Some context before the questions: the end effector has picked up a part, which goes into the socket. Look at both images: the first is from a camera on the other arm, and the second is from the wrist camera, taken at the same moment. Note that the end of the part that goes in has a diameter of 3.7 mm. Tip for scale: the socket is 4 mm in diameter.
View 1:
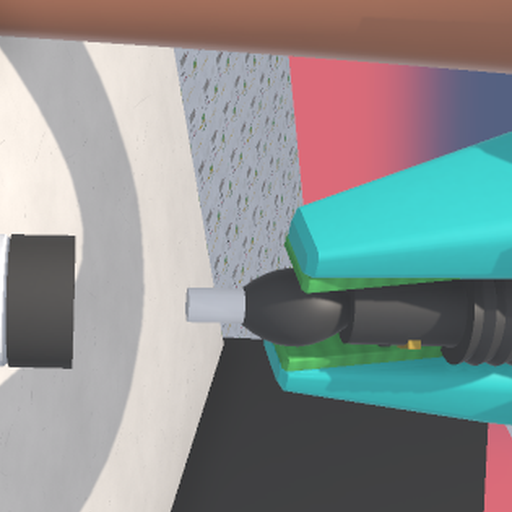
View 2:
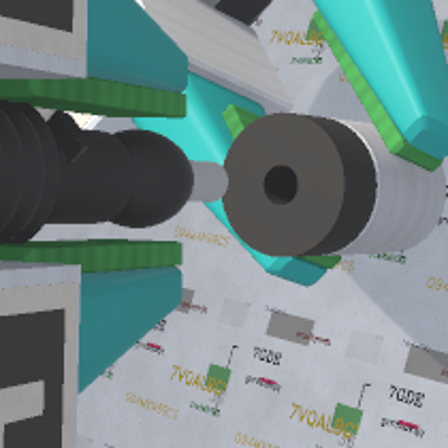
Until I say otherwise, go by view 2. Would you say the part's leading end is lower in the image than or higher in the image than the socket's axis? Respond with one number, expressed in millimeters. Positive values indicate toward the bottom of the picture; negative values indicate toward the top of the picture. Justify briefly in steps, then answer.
Leading end at (212, 181), socket at (280, 184)
Gap along the axis ≈ 12.0 mm
Pushed straight in, it lands at (280, 184)
Its miss has a component of 0.0 px toward the bottom of the picture
Scale that way ≈ 10.17 px/mm
Offset = 0.0 / 10.17 = 0.0 mm
Answer: 0.0
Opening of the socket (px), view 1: (73, 302)
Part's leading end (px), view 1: (187, 304)
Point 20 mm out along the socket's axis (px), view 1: (263, 306)
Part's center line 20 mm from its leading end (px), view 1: (379, 309)
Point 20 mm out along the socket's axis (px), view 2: (159, 179)
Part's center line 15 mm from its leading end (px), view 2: (108, 177)
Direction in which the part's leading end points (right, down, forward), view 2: [0.52, 0.00, 0.85]
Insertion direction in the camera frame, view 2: [0.52, 0.00, 0.85]
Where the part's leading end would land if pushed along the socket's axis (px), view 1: (73, 302)
